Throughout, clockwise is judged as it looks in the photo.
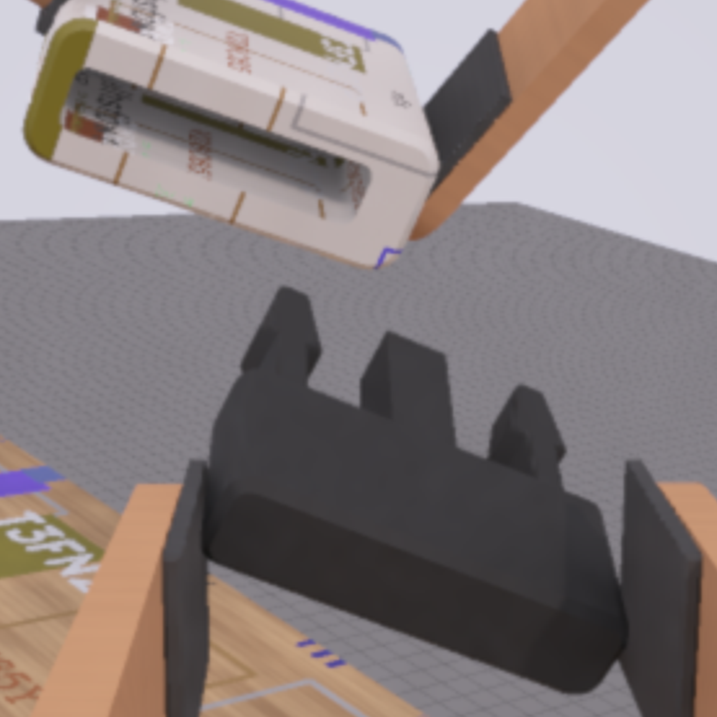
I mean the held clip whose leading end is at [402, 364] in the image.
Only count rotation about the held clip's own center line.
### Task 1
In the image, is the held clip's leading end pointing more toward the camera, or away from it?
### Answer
away

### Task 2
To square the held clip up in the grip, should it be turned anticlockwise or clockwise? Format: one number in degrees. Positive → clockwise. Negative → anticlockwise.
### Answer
-25
